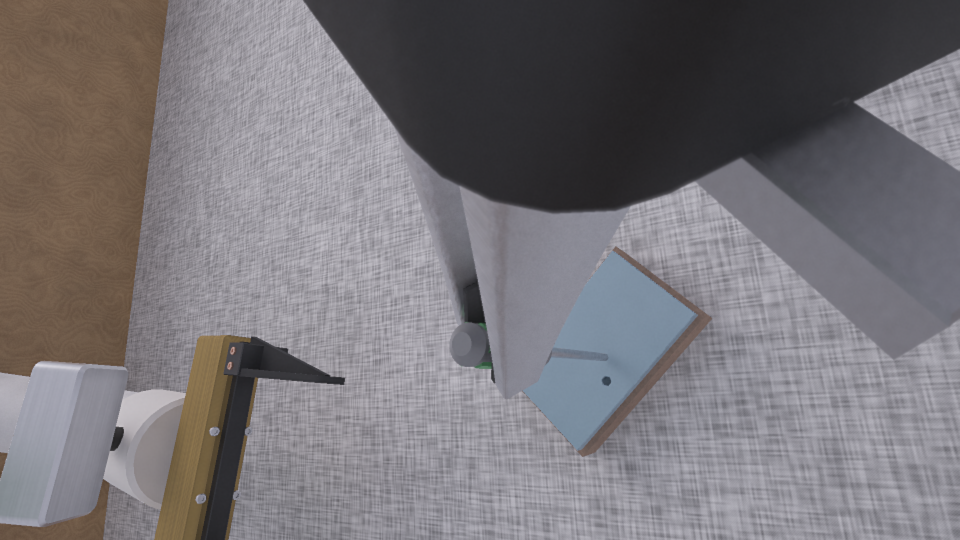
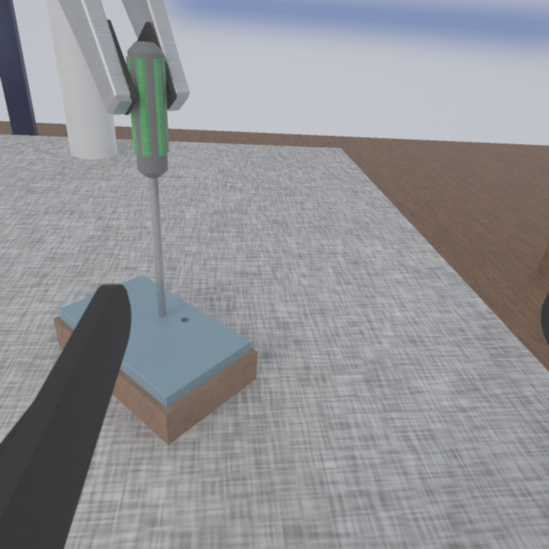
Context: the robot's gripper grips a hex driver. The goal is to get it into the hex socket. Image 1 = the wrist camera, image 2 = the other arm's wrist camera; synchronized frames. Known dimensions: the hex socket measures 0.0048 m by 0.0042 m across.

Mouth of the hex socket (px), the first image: [606, 381]
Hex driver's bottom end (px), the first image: [604, 357]
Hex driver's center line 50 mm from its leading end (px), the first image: [564, 353]
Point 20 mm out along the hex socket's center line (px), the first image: [592, 381]
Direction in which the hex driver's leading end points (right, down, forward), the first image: [0.52, 0.18, 0.83]
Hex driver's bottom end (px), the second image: [162, 315]
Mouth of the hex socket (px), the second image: [185, 319]
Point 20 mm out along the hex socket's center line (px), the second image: [184, 286]
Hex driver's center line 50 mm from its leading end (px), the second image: [156, 225]
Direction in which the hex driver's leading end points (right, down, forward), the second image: [-0.07, 0.86, 0.50]
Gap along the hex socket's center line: 1.7 mm
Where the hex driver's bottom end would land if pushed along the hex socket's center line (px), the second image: [162, 318]
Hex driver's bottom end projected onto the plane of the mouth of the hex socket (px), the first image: [606, 357]

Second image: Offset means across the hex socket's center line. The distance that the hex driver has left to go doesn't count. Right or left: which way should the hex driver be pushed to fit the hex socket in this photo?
It should be pushed to the right.

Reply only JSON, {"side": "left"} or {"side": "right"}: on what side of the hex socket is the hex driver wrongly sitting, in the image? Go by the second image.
{"side": "left"}

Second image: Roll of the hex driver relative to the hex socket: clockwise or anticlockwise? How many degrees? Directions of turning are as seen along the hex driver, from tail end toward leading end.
Can't tell exactly from this view: probably between 11° clockwise and 19° anticlockwise. A closer look or another angle would help.

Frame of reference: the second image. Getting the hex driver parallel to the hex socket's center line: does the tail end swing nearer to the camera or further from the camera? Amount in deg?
0°

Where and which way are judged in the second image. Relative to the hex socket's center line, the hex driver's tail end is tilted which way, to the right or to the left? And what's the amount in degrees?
0°

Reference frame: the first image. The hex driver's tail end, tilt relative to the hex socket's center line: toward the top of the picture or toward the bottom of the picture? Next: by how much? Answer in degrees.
0°
